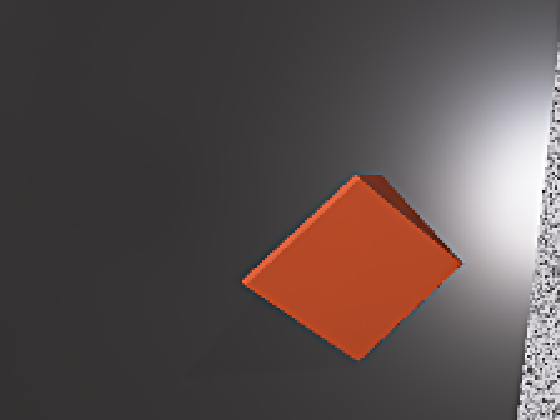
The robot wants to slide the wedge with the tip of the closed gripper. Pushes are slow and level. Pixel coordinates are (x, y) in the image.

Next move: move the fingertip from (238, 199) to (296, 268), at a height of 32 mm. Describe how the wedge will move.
It slides, and turns counterclockwise by about 20° (seen from above).
